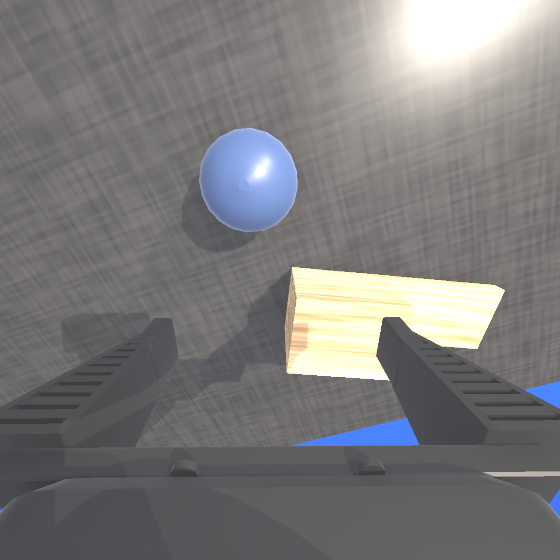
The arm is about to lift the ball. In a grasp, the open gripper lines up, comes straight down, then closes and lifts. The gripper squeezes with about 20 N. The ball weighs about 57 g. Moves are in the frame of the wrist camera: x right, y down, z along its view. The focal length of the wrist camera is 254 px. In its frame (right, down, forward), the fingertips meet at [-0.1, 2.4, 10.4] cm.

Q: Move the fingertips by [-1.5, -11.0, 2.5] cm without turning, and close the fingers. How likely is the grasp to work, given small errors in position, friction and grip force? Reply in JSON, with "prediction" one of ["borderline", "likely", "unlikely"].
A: {"prediction": "unlikely"}
